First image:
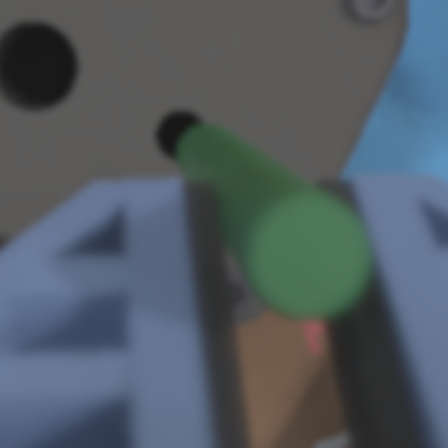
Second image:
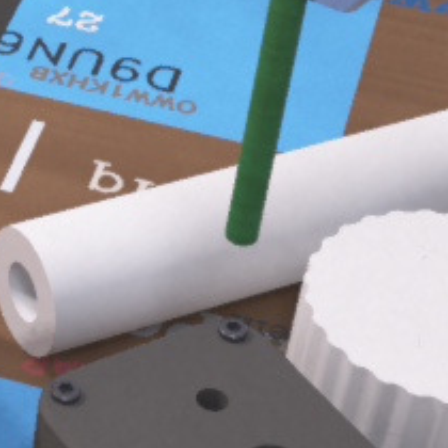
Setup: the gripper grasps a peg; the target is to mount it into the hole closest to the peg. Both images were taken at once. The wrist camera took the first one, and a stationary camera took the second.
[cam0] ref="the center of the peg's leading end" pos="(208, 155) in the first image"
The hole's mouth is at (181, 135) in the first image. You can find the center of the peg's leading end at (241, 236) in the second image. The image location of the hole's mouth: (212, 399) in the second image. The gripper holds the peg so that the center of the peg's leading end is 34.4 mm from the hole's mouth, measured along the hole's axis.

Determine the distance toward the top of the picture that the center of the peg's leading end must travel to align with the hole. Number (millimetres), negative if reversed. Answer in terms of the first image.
-0.3
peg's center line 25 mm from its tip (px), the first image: (233, 181)
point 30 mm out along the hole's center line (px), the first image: (198, 155)
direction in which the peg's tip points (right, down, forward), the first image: [-0.06, -0.16, 0.98]
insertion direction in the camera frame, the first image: [-0.06, -0.16, 0.98]
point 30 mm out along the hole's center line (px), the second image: (240, 259)
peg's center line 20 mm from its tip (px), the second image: (262, 131)
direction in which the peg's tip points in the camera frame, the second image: [-0.06, 0.75, 0.66]
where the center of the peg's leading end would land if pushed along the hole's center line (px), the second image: (208, 399)
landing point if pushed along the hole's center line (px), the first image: (186, 132)
